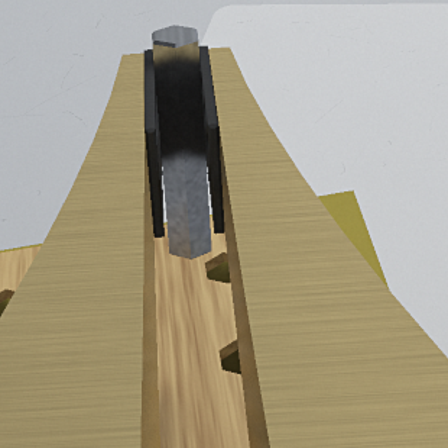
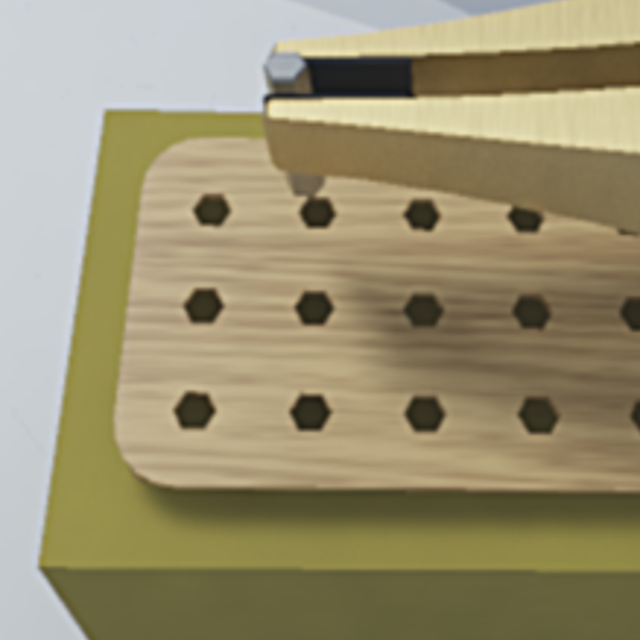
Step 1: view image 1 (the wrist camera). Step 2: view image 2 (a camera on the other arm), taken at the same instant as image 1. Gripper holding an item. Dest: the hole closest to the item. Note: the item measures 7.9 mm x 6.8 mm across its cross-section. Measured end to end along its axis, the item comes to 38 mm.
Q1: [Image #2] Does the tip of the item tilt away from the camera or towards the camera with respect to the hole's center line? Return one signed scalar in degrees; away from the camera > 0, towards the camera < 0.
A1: -5.5
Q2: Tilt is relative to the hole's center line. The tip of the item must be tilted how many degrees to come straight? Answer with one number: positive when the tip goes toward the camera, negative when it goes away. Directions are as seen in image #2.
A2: -5.5°
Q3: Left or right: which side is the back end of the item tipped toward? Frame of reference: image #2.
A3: Left
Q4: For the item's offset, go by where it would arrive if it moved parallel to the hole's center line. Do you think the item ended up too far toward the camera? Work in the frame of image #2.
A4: Yes
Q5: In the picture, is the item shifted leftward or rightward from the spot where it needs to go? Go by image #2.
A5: It's shifted leftward.
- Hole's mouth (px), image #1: (242, 356)
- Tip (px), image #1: (190, 247)
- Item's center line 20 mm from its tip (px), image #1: (182, 138)
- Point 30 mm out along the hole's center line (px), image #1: (218, 218)
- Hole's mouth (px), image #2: (317, 212)
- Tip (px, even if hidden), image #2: (306, 183)
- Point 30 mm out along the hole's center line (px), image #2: (319, 142)
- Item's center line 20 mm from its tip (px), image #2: (295, 123)
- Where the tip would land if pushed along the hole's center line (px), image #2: (306, 235)
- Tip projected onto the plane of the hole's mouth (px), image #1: (210, 352)
